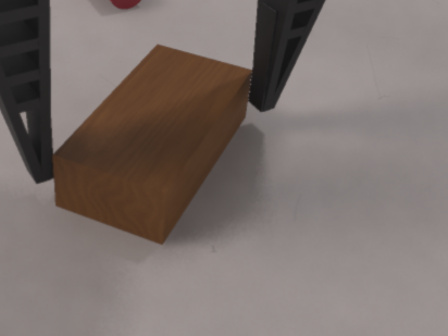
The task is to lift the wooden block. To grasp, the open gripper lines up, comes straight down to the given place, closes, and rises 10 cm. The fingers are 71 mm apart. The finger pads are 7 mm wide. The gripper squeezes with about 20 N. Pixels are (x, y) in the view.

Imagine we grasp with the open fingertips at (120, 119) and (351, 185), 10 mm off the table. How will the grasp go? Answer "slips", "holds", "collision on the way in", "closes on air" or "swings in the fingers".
collision on the way in
